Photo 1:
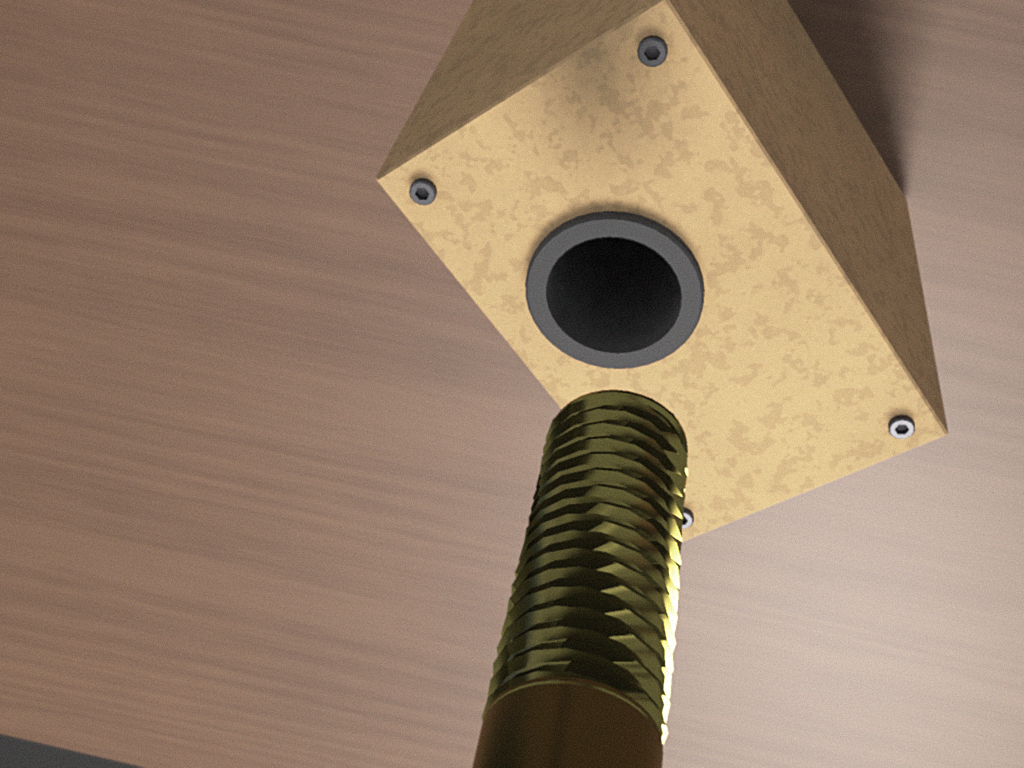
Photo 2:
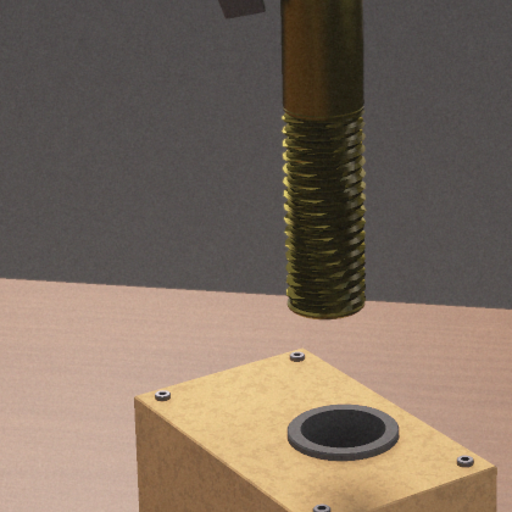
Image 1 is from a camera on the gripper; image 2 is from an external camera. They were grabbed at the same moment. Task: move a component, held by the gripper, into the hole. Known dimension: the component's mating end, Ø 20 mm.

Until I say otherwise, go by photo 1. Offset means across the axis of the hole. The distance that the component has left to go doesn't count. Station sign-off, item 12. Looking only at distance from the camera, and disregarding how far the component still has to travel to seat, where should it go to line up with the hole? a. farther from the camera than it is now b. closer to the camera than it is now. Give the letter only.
b
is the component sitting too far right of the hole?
yes
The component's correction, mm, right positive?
-4.4 mm
